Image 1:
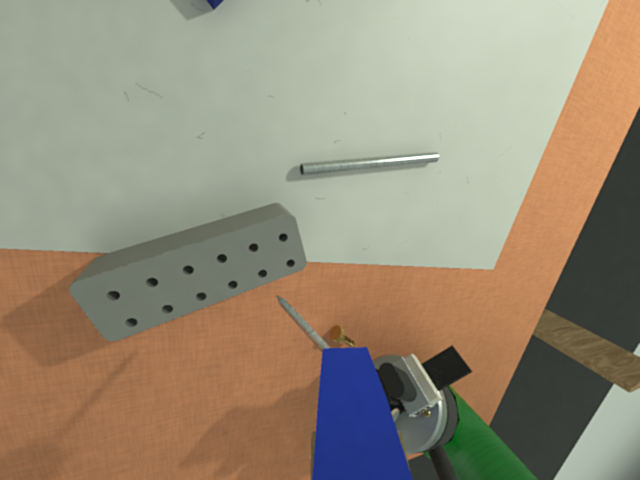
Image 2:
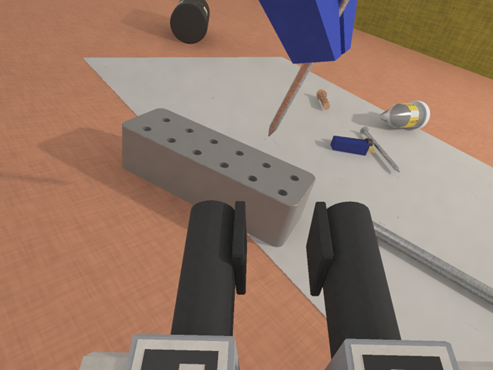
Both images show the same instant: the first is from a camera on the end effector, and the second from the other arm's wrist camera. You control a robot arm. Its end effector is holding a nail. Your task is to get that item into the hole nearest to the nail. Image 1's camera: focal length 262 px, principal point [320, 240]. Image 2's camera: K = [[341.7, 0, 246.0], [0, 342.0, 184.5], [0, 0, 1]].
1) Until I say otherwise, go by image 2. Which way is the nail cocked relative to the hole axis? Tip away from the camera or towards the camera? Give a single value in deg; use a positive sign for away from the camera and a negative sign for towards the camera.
+16
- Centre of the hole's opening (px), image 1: [262, 273]
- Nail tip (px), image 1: [276, 295]
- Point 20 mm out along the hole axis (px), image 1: [268, 289]
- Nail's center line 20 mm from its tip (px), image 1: [297, 318]
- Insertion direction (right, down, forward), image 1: [-0.37, -0.34, 0.87]
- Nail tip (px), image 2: [268, 136]
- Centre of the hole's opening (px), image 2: [252, 178]
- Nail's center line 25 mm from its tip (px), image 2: [288, 99]
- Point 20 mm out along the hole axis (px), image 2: [260, 147]
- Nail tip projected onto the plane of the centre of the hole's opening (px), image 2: [256, 180]
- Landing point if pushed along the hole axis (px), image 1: [266, 272]
